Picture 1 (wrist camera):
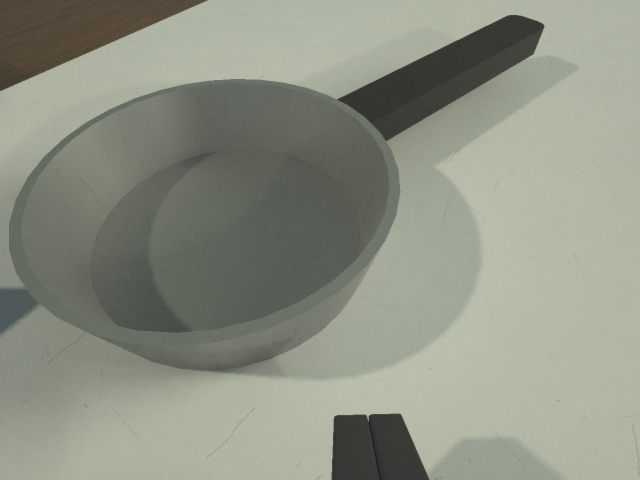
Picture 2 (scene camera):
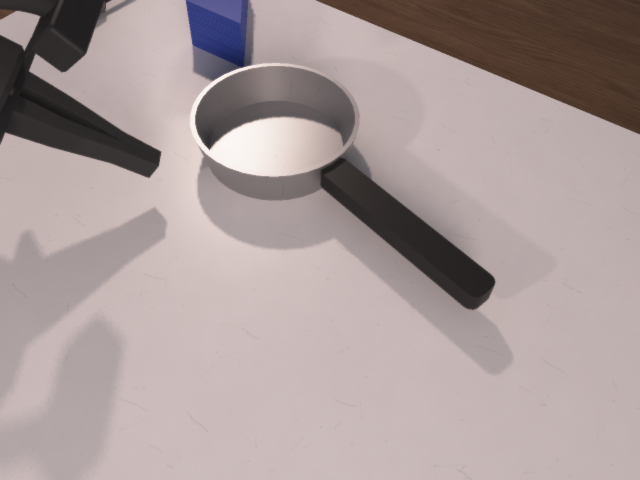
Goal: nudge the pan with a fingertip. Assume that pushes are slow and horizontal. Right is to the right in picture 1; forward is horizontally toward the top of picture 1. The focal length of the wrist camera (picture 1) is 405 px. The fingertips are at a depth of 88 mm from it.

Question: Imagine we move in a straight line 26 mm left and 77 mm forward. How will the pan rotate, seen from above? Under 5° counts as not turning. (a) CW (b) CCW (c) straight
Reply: c
